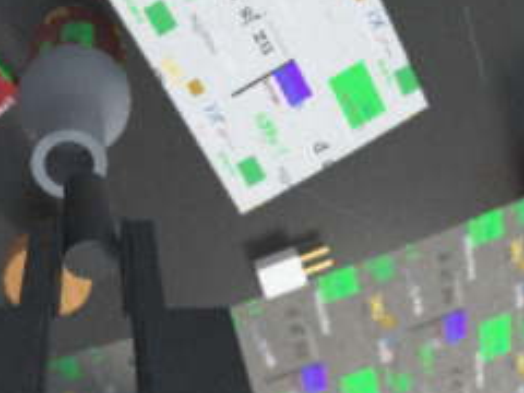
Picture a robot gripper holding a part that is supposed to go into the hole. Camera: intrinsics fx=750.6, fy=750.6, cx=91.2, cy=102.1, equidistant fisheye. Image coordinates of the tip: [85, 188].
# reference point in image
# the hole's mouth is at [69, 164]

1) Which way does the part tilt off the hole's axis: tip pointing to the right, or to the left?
Left
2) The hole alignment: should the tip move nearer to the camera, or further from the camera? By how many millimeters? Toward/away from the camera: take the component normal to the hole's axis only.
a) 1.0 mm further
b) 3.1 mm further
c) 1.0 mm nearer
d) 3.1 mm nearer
c
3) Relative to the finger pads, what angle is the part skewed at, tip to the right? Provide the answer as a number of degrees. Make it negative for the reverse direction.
-4
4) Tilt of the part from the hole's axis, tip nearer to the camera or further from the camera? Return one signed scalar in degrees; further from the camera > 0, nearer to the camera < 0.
-16
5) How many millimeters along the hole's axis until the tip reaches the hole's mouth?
12.5 mm
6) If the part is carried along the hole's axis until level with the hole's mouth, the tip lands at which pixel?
[86, 168]
